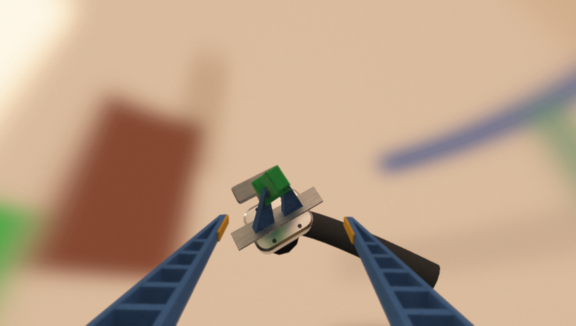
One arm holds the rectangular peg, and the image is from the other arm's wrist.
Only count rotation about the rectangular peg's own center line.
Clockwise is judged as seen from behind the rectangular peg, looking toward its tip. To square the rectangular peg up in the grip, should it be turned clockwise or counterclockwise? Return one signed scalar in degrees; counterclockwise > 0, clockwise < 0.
4.6
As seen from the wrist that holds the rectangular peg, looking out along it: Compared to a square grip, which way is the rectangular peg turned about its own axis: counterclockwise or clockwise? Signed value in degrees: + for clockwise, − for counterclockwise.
4.6
